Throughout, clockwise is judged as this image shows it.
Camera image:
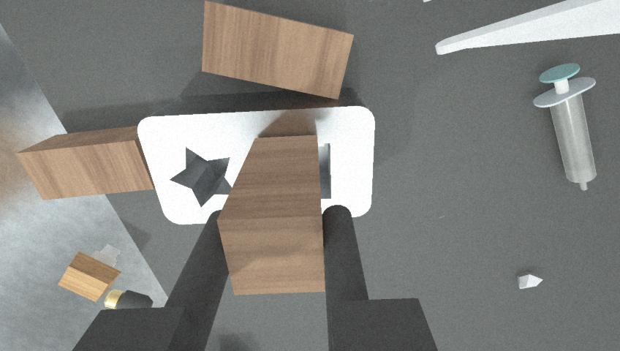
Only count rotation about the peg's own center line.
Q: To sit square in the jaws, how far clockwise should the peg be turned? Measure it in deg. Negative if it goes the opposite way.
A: 0
